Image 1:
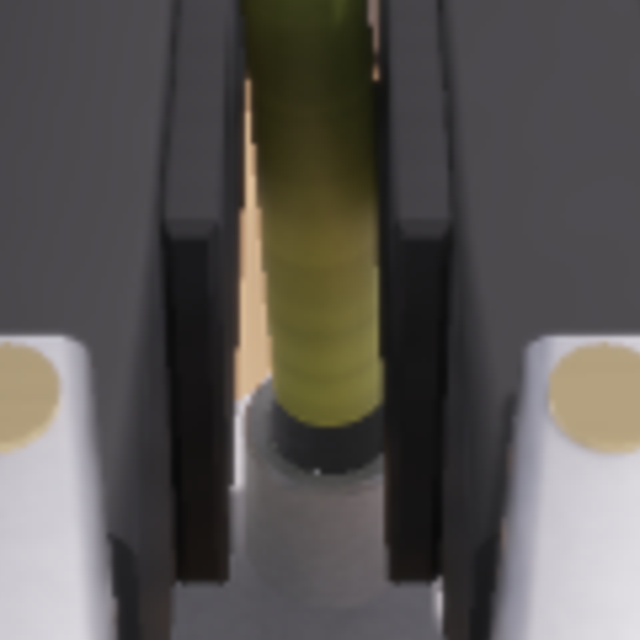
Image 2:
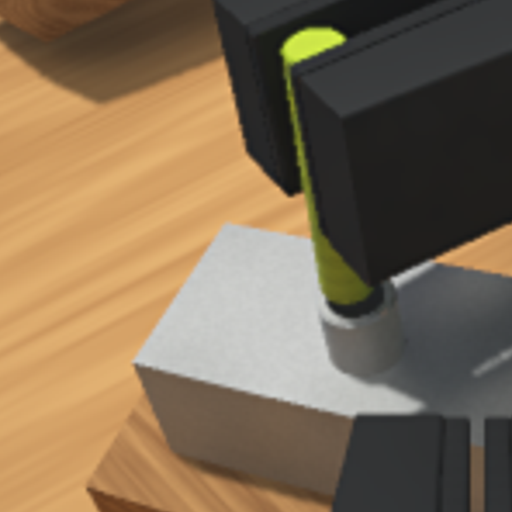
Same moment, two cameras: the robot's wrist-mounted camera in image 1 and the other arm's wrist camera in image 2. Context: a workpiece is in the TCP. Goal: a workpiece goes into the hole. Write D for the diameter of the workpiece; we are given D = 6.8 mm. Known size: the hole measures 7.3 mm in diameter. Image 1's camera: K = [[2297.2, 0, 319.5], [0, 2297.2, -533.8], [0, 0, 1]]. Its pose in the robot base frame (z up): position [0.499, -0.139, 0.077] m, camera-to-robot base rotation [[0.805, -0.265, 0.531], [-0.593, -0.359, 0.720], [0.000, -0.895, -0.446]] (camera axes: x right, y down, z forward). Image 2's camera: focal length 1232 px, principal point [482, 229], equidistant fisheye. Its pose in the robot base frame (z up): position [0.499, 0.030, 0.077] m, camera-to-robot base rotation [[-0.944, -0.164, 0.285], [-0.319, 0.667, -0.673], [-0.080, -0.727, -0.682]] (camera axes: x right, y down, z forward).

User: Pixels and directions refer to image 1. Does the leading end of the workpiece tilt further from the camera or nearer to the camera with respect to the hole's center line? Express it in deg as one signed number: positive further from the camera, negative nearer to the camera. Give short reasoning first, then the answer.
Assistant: Leading end at [330, 381]
20 mm back along its center line: [314, 128]
If it were straight, that would be at [331, 117]
The difference has a component of 10.2 px nearer to the camera
At about 12.94 px/mm, that's 10.2 / 12.94 = 0.8 mm
Its top leans asin(0.8 / 20) = 2° that way, so its leading end points further from the camera
Answer: 2
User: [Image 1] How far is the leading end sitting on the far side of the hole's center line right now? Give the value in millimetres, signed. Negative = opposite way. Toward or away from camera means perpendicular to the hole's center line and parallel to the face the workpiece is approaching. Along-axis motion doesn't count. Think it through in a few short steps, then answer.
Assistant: Image 1: leading end at [330, 381], hole at [330, 418]
Image 2: leading end at [347, 285], hole at [355, 295]
Let g be the gap along the axis, d the offset away from image 1's camera, and s the offset to the right in image 1
s ≈ 0.0 mm
In image 1 it looks 2.0 mm out along the axis: 0.66 g + 0.75 d = 2.0
In image 2 it looks 1.4 mm out along the axis: 0.71 g - 0.26 d + 0.66 s = 1.4
Solving: g = 2.2 mm, d = 0.7 mm
Answer: 0.7
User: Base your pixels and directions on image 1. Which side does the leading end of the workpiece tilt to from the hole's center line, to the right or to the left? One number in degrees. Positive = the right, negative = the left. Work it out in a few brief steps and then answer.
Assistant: Leading end at [330, 381]
20 mm back along its center line: [314, 128]
If it were straight, that would be at [331, 117]
The difference has a component of 17.1 px to the left
At about 18.44 px/mm, that's 17.1 / 18.44 = 0.9 mm
Its top leans asin(0.9 / 20) = 3° that way, so its leading end points to the right
Answer: 3
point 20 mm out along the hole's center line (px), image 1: [331, 158]
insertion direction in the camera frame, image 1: [0.00, 0.89, 0.45]
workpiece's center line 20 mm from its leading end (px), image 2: [330, 163]
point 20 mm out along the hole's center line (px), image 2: [329, 174]
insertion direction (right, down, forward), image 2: [0.08, 0.73, 0.68]
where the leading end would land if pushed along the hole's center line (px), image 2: [350, 298]
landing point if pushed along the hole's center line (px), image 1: [330, 408]
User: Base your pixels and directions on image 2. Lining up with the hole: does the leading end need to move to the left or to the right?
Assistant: right
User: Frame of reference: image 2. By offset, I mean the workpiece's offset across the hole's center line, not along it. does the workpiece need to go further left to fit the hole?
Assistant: no
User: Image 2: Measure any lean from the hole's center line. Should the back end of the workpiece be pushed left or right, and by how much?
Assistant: Left, 3°
